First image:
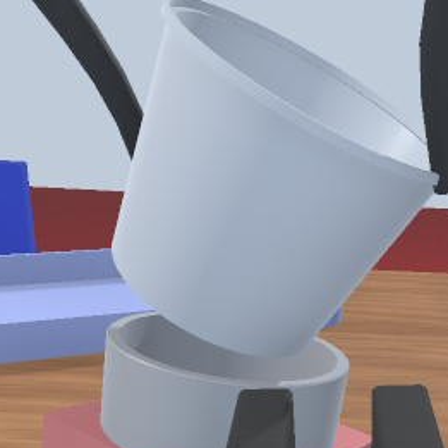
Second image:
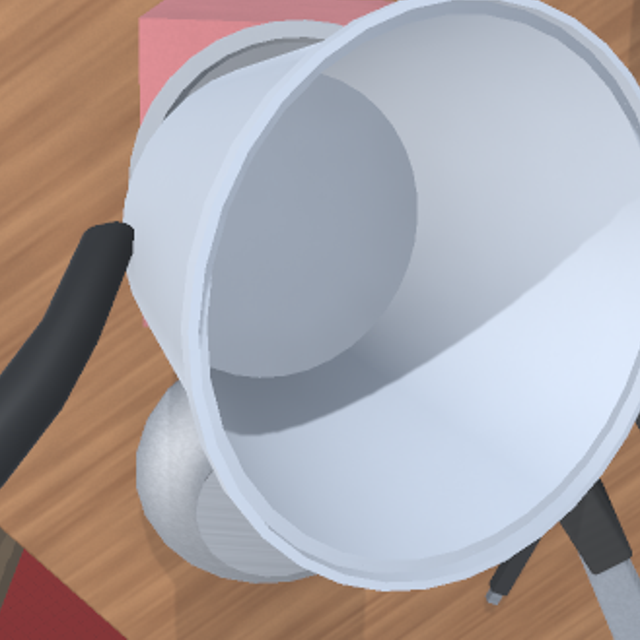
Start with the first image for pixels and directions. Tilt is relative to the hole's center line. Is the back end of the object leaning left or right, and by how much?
Right, 18.2°
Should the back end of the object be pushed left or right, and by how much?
Left, 18.2°
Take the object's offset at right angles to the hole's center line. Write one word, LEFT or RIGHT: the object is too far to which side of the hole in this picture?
LEFT
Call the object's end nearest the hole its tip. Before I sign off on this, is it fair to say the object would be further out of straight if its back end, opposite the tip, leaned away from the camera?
No
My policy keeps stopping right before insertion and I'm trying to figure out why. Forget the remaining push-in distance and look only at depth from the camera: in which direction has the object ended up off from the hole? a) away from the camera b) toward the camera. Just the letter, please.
b
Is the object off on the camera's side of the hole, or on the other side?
the camera's side
